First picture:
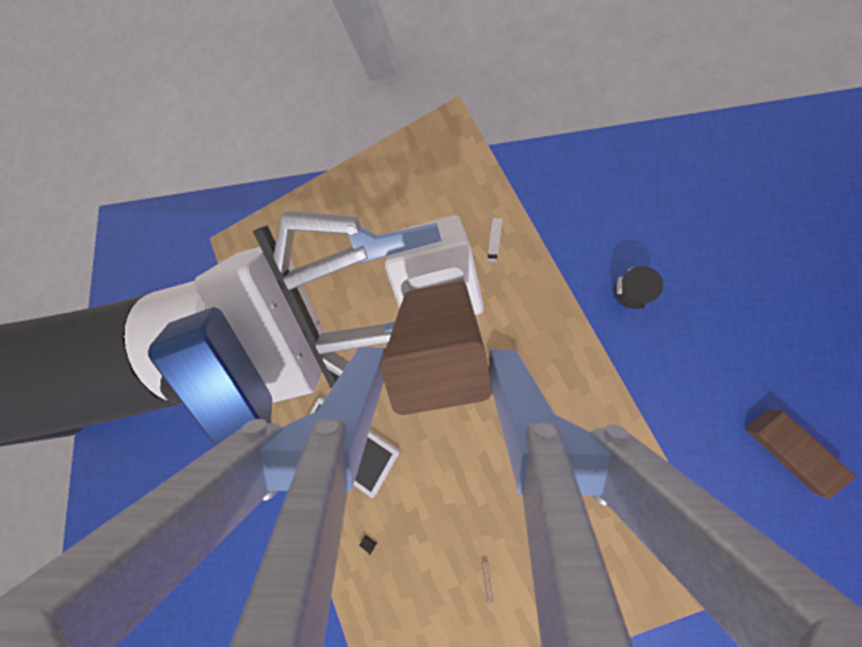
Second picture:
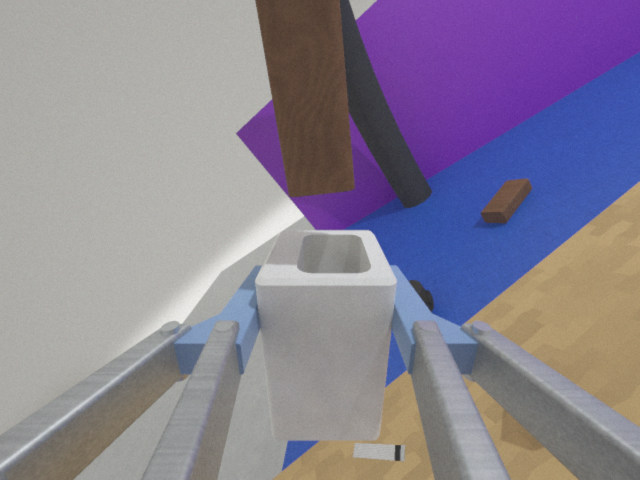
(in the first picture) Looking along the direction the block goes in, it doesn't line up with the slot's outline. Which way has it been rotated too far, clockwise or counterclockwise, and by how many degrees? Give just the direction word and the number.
clockwise 2.9
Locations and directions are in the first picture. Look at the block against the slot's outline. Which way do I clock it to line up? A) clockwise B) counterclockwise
B
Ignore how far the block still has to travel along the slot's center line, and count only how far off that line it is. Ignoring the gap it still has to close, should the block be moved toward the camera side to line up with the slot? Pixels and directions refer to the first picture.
No
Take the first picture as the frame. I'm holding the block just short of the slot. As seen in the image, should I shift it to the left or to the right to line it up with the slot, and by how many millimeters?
To the left, 1.3 mm
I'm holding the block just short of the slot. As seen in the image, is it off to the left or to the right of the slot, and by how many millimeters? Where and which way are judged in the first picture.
To the right, 1.3 mm
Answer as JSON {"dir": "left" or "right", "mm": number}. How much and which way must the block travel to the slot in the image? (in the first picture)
{"dir": "left", "mm": 1.3}
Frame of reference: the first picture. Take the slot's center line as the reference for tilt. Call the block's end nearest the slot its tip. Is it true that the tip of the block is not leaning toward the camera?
Yes
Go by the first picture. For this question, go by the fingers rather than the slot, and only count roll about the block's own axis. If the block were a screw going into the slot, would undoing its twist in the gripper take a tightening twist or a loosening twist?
It would take a tightening twist of 12.5 degrees.
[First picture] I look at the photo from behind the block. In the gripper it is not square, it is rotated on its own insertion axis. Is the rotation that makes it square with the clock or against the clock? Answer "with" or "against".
with
